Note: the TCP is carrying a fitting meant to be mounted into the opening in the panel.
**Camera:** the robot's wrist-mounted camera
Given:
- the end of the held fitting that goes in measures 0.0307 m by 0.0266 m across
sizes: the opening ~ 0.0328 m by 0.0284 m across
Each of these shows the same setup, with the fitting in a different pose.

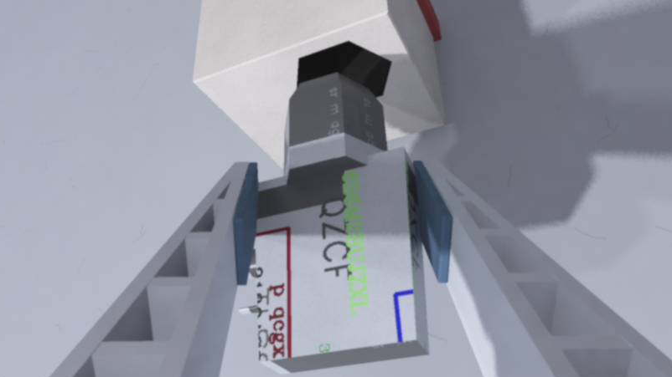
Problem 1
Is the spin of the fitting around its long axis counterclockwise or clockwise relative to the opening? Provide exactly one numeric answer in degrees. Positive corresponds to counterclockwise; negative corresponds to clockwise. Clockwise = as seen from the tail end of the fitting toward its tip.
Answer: -4
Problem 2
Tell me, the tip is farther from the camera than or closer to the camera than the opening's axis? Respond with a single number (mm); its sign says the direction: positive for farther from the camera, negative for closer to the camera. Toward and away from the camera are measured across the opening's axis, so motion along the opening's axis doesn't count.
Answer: -4.9
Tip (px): (331, 98)
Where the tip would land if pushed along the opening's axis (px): (330, 67)
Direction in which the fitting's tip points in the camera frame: [-0.02, -0.85, 0.53]

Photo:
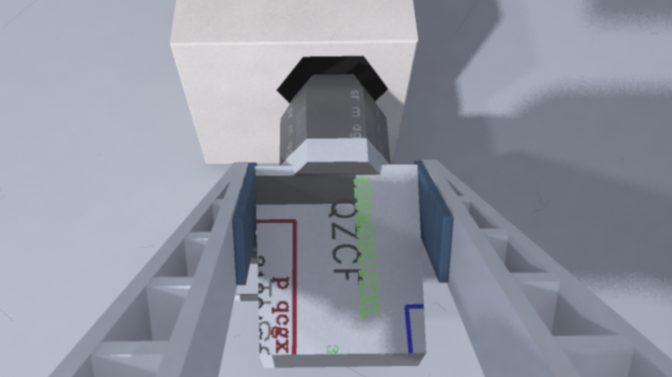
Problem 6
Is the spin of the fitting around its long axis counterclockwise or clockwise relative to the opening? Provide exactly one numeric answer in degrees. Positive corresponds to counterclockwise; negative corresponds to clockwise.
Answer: 0
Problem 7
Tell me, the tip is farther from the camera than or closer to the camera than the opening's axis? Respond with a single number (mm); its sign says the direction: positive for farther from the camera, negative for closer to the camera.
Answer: 3.2
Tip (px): (332, 96)
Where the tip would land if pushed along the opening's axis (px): (332, 96)
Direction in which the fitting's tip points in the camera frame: [-0.01, -0.86, 0.50]

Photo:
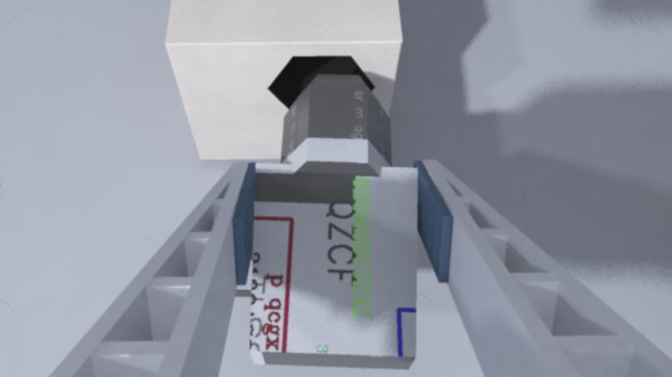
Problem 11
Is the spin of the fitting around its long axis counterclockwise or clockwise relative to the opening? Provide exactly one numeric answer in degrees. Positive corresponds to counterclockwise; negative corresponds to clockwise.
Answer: 0
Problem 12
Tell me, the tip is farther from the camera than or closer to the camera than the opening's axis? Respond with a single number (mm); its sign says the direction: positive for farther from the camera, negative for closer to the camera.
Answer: -2.1
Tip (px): (337, 96)
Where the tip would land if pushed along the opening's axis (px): (336, 82)
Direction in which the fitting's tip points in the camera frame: [0.04, -0.87, 0.50]

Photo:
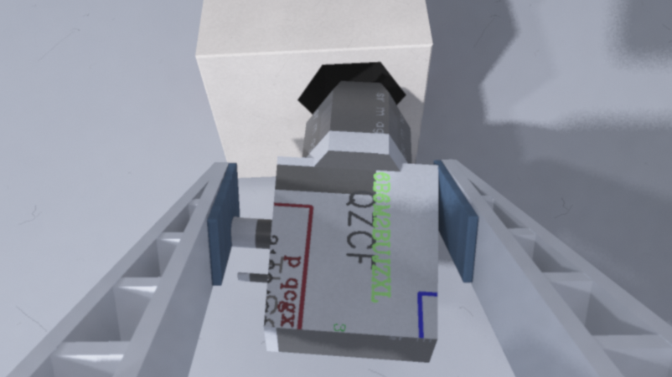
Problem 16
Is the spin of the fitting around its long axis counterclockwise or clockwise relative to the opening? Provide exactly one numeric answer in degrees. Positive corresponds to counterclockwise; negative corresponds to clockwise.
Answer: -3
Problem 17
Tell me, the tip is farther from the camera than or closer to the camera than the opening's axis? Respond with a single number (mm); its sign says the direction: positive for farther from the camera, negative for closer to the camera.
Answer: 2.8
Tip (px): (358, 107)
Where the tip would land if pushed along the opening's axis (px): (358, 103)
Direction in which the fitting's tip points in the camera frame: [0.08, -0.76, 0.64]
